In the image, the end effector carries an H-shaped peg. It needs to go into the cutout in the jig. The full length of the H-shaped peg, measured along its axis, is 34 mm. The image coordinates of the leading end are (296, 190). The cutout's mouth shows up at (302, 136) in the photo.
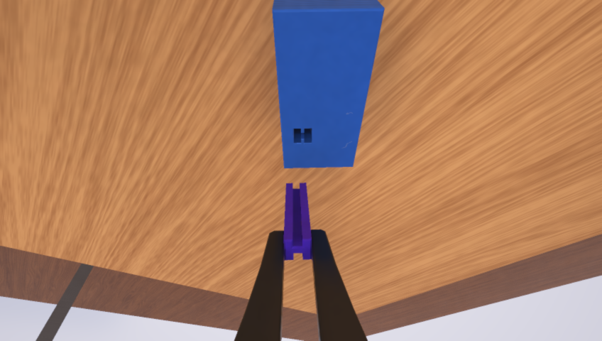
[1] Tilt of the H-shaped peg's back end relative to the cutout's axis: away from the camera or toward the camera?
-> Toward

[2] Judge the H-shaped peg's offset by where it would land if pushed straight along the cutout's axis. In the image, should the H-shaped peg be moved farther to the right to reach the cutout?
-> Yes

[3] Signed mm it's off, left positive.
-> 3.7 mm

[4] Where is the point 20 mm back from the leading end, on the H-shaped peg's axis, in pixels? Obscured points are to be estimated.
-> (297, 221)

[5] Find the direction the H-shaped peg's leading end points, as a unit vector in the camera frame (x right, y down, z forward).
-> [-0.03, -0.45, 0.89]

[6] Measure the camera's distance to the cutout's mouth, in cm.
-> 13.3 cm

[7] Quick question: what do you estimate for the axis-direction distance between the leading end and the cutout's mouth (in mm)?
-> 36.8

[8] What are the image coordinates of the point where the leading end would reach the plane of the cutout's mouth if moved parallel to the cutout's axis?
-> (295, 135)

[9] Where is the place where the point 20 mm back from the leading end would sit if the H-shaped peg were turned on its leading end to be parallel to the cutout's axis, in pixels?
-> (297, 233)
